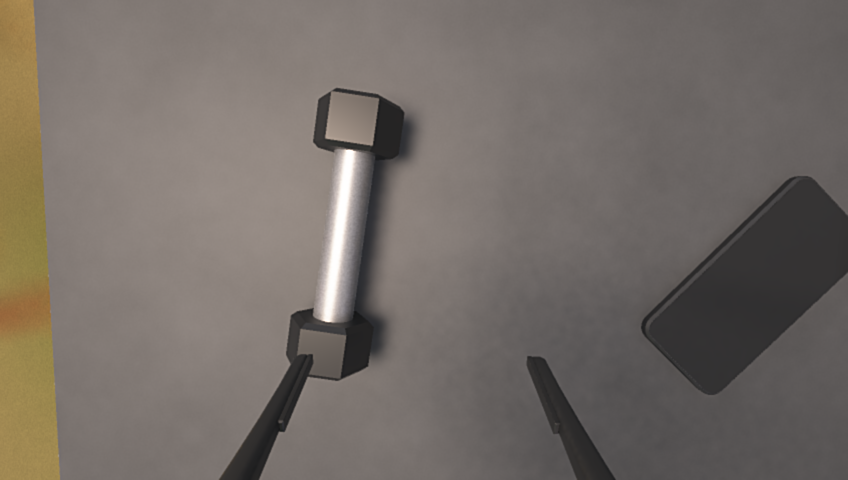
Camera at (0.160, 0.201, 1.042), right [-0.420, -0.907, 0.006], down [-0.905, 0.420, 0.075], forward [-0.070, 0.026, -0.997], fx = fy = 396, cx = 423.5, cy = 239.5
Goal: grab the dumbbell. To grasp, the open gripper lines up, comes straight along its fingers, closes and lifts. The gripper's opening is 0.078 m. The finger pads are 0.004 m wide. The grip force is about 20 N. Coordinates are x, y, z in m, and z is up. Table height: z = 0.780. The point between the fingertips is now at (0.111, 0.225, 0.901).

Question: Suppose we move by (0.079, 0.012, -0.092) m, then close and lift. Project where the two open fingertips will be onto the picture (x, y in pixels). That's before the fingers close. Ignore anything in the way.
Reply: (278, 189) and (411, 190)

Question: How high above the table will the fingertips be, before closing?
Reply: 0.029 m

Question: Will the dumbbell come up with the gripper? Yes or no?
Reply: No

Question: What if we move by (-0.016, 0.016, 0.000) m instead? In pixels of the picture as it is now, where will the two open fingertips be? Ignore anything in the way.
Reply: (291, 413) and (502, 415)

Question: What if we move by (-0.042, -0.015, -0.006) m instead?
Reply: (398, 432) and (600, 433)

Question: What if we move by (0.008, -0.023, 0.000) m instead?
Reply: (362, 312) and (576, 314)

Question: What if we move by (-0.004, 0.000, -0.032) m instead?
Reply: (336, 338) and (510, 340)
